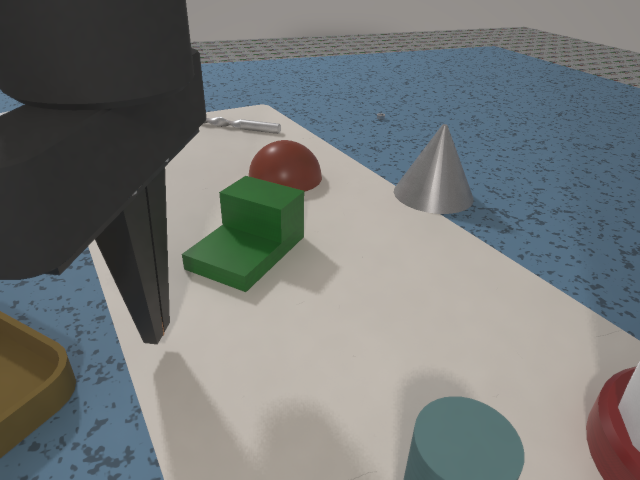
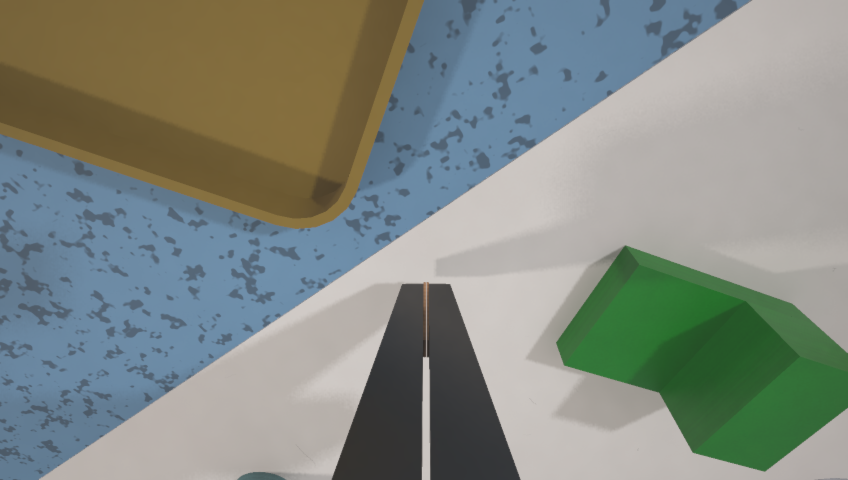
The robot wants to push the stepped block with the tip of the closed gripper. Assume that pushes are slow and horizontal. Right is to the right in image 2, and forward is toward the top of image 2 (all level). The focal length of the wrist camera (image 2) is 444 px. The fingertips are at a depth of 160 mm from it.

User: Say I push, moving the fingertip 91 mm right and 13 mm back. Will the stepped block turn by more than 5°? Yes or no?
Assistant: Yes
